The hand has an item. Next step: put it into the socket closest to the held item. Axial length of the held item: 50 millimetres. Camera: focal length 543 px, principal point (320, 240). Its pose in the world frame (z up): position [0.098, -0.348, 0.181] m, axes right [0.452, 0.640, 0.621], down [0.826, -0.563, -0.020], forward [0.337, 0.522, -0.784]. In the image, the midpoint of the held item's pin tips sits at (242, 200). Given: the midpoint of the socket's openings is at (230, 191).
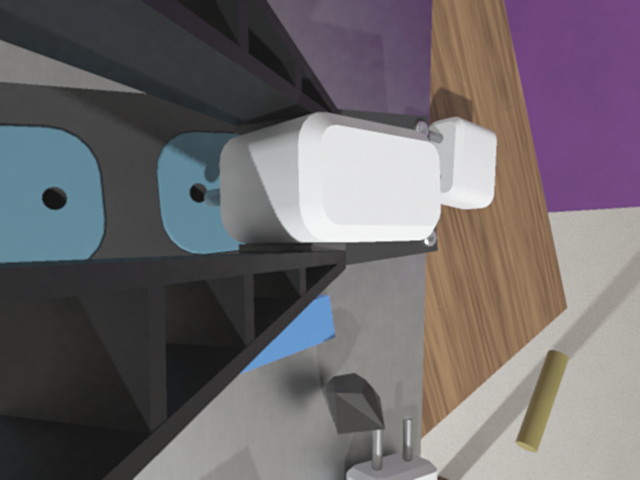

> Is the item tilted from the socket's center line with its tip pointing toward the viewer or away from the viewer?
toward
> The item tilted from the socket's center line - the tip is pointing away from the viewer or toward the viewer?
toward
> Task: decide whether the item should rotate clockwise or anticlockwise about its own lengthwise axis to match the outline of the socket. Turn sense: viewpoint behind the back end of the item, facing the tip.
anticlockwise
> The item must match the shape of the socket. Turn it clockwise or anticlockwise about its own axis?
anticlockwise
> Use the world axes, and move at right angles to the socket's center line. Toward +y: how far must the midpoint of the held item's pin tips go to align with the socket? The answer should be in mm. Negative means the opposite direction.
1.3
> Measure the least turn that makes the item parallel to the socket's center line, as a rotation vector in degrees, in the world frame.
[3, -2, 0]
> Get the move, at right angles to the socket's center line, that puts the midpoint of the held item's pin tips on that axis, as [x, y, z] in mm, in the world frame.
[-2.4, 1.3, 0.0]
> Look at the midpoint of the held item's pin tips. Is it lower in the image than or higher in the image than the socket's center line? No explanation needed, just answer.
lower
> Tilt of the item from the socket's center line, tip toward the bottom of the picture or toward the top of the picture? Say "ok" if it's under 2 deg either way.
ok
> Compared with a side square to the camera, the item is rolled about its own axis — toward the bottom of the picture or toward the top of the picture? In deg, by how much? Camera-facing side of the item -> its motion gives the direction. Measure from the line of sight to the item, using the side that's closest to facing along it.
up, 9 deg
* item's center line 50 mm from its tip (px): (386, 180)
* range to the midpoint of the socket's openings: 15.1 cm
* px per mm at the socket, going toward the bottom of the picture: 3.7
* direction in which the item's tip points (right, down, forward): [-0.67, 0.02, 0.74]
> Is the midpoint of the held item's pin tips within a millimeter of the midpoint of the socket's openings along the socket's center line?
no
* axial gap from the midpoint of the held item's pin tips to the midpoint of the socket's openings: 5.8 mm
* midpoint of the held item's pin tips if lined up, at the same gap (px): (241, 189)
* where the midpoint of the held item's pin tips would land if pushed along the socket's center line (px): (231, 201)
